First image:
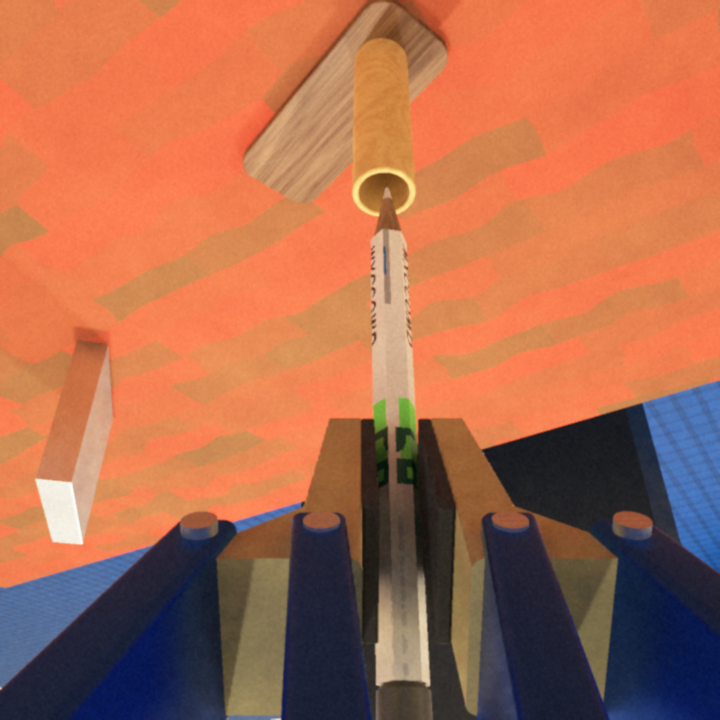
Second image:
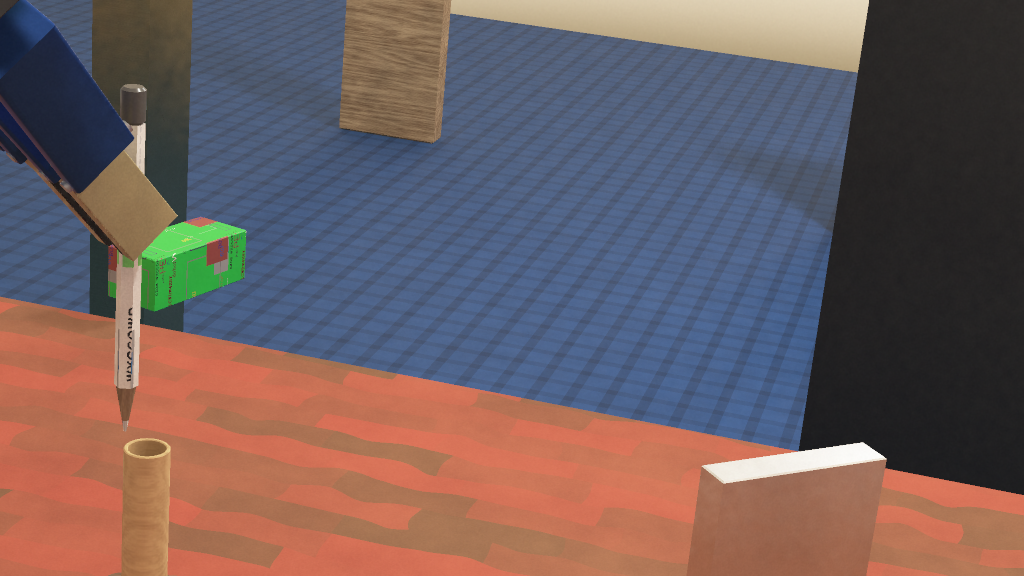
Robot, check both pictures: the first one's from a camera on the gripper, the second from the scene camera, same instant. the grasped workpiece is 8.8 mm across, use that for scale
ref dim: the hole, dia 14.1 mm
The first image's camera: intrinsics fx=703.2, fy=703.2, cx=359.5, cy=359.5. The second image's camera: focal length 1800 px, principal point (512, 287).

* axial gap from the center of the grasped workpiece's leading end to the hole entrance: 8.7 mm
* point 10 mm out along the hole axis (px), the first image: (384, 219)
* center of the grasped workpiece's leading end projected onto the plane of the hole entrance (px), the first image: (386, 166)
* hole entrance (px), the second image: (147, 447)
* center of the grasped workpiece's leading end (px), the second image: (125, 431)
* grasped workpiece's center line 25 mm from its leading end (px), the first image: (389, 261)
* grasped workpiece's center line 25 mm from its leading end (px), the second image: (126, 368)
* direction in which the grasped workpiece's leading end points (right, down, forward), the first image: [0.00, -0.82, 0.58]
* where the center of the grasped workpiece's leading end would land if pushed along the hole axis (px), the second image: (124, 452)
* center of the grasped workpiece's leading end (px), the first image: (387, 188)

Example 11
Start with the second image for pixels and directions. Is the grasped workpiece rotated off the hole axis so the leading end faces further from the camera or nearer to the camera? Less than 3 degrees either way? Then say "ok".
ok

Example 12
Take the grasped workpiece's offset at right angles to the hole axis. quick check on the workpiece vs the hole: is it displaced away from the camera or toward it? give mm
toward the camera, 4.3 mm

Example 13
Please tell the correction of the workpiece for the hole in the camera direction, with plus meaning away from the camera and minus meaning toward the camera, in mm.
+4.3 mm

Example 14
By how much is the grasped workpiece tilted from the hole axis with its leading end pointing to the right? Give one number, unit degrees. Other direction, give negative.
0

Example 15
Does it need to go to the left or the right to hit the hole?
right

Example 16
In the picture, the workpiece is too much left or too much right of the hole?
Too much left
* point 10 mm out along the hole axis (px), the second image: (147, 423)
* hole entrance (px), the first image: (384, 193)
